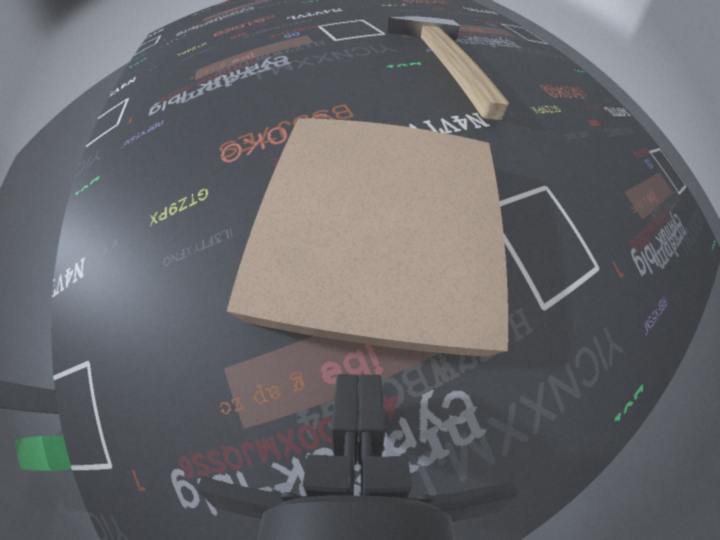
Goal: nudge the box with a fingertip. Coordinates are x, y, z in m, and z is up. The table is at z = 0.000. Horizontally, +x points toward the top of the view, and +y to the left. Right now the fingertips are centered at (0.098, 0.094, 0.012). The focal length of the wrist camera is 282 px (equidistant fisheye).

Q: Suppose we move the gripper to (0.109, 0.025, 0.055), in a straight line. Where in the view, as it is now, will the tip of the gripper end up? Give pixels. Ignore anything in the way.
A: (558, 349)

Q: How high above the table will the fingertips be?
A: 0.055 m

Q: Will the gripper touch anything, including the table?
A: No.

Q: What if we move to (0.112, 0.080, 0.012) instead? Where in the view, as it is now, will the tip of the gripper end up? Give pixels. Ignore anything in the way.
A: (391, 362)

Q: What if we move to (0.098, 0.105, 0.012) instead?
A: (333, 394)

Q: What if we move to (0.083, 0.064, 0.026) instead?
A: (437, 429)

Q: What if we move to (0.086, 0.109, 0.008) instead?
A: (325, 419)

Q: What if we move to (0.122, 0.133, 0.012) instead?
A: (274, 339)
